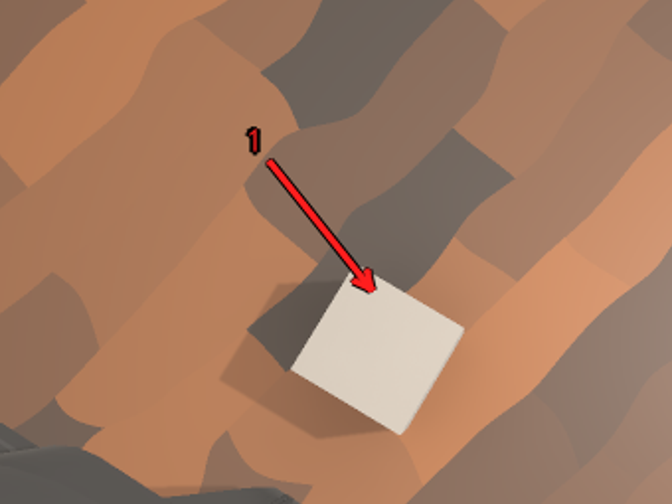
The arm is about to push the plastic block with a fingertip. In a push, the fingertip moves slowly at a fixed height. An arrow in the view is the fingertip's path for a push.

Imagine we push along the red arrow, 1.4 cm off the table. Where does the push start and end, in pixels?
From (270, 162) to (370, 288)

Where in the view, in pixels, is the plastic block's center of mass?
(382, 351)

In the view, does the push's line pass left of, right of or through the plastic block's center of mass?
Right of it

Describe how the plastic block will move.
It slides, and turns clockwise by about 20° (seen from above).
